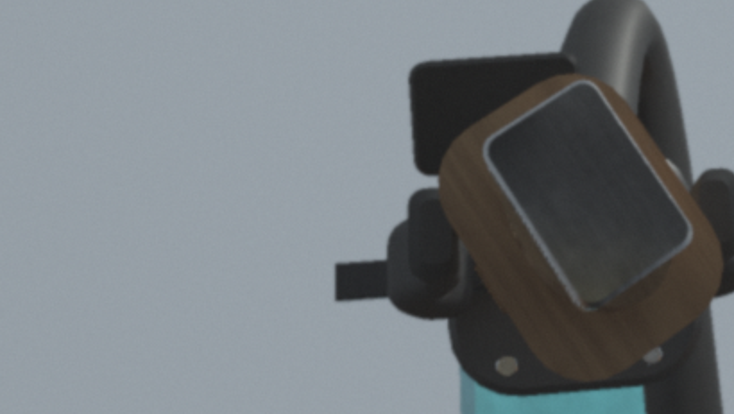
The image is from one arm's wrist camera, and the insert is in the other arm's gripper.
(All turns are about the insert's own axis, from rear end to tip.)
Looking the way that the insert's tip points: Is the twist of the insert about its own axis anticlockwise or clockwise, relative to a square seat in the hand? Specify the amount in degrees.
30° clockwise
